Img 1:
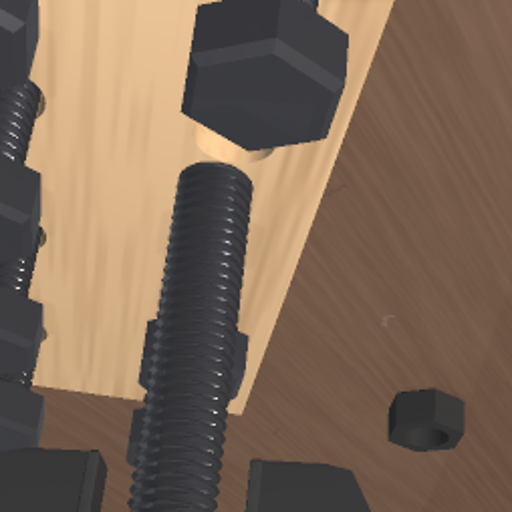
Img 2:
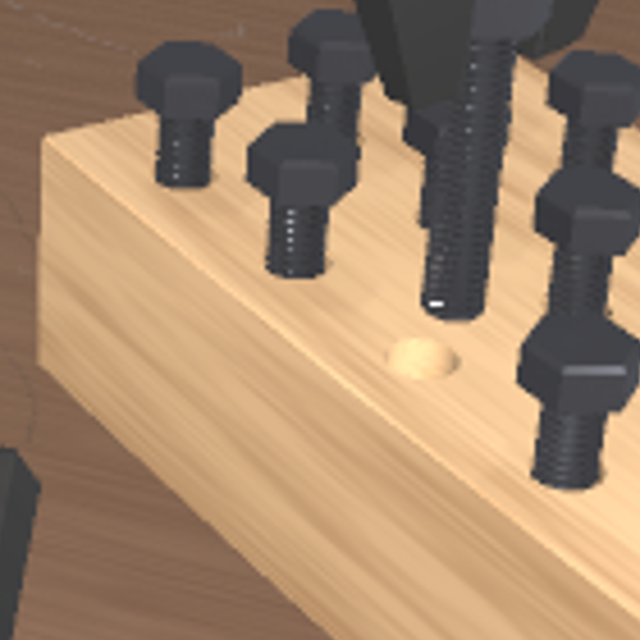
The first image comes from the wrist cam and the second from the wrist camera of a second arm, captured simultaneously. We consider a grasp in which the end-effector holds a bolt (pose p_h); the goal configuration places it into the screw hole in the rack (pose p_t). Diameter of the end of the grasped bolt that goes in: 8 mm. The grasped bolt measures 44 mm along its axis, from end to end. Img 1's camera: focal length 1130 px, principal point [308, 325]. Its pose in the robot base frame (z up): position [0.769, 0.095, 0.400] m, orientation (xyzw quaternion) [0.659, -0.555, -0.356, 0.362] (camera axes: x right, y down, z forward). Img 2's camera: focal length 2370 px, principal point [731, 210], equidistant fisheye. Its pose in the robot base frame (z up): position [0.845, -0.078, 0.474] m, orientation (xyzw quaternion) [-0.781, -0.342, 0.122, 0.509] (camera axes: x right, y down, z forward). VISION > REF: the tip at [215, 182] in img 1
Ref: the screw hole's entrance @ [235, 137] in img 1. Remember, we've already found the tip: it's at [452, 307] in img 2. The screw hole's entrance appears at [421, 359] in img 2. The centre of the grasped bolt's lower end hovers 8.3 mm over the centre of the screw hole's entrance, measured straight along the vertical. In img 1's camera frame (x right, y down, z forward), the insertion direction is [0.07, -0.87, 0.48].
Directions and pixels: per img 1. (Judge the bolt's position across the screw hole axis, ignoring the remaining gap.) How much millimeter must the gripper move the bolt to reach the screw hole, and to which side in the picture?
1 mm to the right

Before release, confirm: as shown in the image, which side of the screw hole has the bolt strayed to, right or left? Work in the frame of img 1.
Left

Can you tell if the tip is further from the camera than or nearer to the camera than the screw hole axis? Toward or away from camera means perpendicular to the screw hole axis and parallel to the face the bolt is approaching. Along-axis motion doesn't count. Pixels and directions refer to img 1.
nearer

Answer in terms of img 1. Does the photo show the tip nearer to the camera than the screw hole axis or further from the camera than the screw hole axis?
nearer
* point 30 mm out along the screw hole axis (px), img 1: [204, 383]
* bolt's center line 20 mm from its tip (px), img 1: [193, 353]
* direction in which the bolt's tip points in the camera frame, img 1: [0.07, -0.87, 0.48]
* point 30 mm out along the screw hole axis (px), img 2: [446, 139]
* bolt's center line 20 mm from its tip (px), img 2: [469, 158]
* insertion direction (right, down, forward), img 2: [-0.16, 0.88, 0.45]
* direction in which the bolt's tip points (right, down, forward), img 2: [-0.16, 0.88, 0.45]
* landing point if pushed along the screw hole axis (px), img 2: [445, 366]
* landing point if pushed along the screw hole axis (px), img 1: [224, 119]

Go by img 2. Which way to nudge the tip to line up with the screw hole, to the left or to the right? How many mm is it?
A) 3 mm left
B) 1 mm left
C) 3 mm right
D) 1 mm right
A
